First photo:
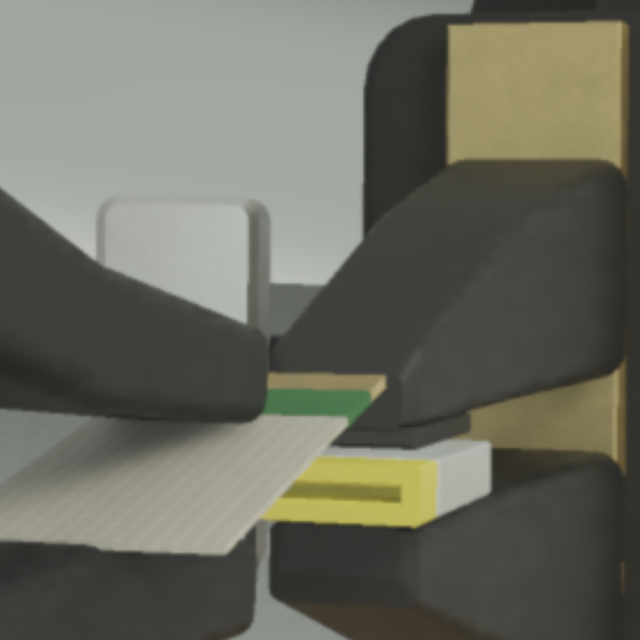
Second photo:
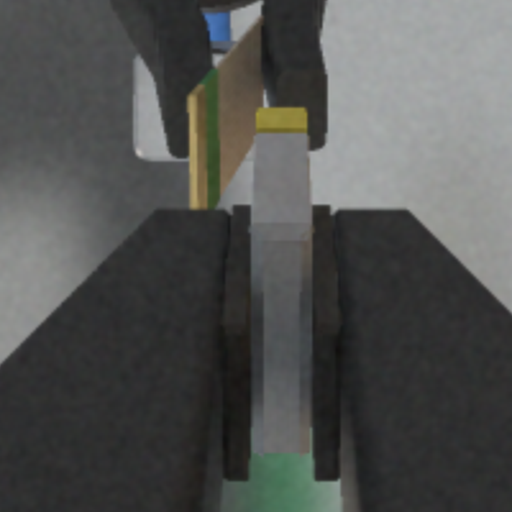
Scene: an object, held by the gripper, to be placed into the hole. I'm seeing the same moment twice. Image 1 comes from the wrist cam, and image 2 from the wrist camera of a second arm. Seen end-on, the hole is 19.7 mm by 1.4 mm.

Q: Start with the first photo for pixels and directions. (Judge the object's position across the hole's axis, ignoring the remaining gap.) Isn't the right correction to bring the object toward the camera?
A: No

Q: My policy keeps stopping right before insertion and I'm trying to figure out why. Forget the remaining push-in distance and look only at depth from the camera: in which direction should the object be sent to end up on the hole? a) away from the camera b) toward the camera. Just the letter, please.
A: a

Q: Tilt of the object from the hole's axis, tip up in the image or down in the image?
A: up

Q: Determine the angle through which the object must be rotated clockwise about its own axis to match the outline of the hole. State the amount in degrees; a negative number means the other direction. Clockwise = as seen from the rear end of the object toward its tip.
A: 0

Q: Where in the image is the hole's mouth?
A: (293, 491)

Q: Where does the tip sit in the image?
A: (268, 378)

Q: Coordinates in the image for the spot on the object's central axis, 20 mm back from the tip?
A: (171, 462)

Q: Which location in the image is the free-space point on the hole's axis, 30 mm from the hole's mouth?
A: (144, 540)

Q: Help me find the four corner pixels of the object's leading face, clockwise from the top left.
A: (153, 370), (385, 375), (385, 387), (154, 382)

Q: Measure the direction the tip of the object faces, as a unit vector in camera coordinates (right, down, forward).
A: [0.21, -0.23, 0.95]

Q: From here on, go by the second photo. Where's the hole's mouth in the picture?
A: (281, 206)

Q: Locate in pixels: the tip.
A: (193, 167)

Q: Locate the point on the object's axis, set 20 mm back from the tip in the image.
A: (235, 108)

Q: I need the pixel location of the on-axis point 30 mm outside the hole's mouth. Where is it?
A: (281, 94)

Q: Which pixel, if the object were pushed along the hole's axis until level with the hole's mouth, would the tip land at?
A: (180, 243)

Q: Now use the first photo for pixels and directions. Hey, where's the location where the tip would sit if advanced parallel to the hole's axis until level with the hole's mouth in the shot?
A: (343, 365)
